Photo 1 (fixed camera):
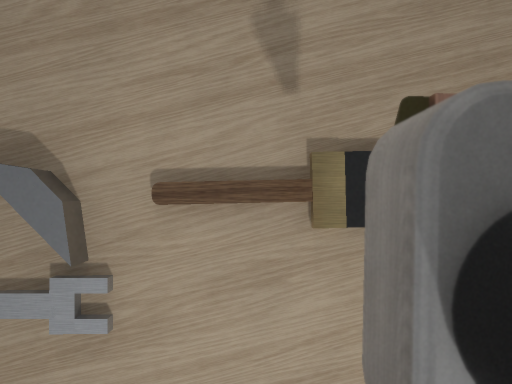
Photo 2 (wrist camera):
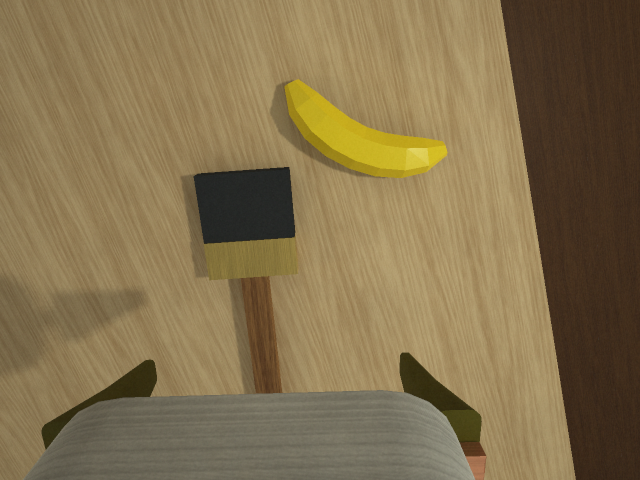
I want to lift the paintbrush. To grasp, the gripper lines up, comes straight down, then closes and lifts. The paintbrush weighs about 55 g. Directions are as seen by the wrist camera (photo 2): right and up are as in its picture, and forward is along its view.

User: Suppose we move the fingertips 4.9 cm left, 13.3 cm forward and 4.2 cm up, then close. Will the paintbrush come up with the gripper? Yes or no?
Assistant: No

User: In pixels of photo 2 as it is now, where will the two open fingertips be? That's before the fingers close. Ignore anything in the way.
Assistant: (156, 249) and (290, 245)

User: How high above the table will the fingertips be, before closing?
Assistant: 1.1 cm
